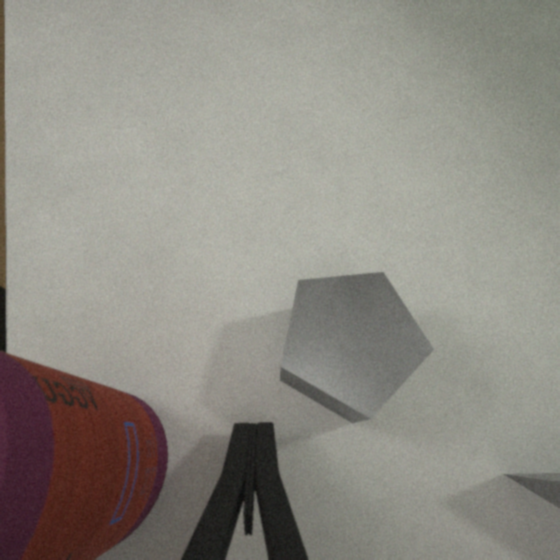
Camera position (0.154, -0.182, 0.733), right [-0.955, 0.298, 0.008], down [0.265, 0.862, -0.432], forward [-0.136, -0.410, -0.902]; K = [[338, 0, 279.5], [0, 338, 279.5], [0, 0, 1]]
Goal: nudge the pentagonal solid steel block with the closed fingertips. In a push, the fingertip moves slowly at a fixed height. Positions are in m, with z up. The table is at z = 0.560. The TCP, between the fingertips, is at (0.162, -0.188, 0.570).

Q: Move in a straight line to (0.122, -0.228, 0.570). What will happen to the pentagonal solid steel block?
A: It slides, and turns clockwise by about 40° (seen from above).
